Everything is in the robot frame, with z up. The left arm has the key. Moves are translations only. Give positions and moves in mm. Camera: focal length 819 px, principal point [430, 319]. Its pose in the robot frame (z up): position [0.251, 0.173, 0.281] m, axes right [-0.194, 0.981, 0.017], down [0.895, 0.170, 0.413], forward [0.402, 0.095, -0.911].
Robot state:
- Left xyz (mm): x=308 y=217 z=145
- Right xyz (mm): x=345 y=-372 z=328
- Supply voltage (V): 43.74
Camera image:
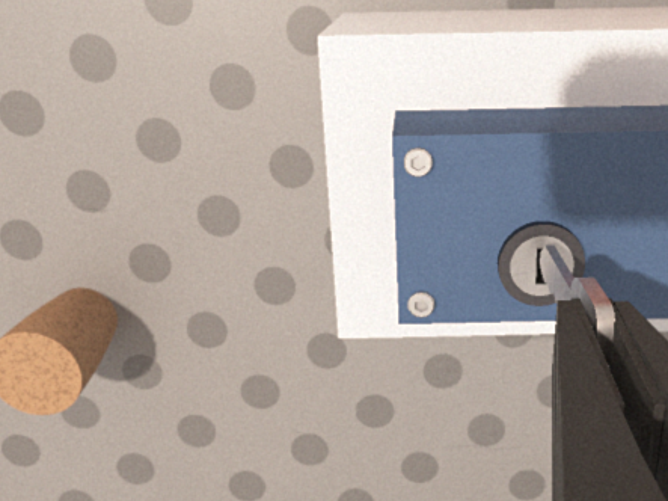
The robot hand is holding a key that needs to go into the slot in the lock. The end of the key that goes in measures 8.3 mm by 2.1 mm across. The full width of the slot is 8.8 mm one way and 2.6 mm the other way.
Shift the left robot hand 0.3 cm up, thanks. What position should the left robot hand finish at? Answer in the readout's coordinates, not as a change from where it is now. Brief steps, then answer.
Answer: Now at x=308 y=217 z=145
Move by x=0 y=0 z=3
x: 308 + 0 = 308
y: 217 + 0 = 217
z: 145 + 3 = 148
=> x=308 y=217 z=148
